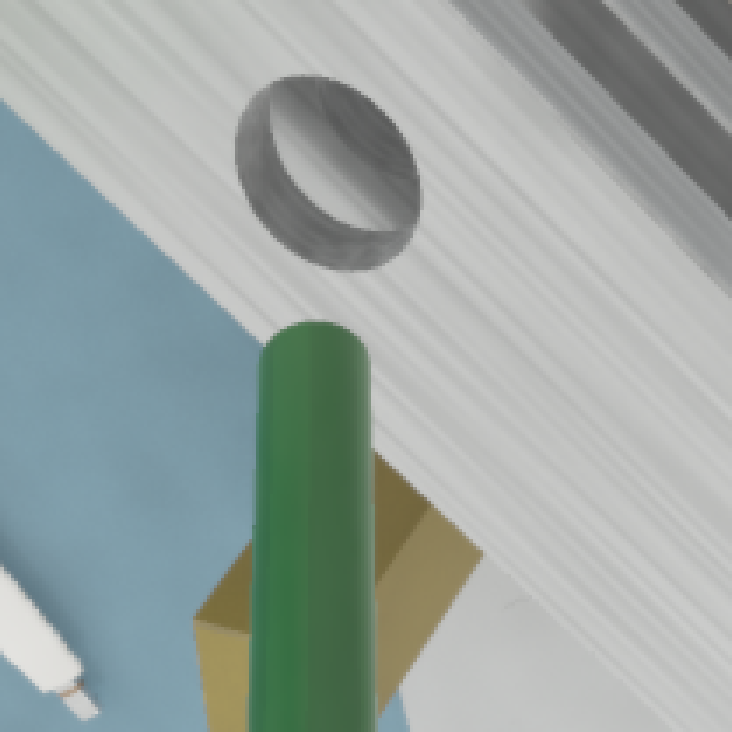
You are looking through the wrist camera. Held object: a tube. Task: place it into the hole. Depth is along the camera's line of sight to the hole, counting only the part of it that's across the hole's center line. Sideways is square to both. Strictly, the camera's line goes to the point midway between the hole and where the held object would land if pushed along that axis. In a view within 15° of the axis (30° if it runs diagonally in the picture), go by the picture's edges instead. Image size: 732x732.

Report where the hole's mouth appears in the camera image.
(326, 176)

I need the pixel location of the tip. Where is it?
(314, 368)

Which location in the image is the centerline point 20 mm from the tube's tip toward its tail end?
(313, 535)

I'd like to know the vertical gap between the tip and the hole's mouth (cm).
2.62

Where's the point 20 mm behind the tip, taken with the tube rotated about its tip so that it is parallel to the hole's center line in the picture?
(200, 515)

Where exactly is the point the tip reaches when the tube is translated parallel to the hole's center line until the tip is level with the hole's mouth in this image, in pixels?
(443, 200)

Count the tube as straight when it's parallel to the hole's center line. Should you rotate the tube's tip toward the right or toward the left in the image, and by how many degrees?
Toward the right, 22°

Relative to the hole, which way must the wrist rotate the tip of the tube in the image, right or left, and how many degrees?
Right, 22 degrees

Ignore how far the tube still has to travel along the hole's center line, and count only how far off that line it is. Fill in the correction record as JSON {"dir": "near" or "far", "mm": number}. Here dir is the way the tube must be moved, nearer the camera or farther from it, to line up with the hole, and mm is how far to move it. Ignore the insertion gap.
{"dir": "far", "mm": 6.8}
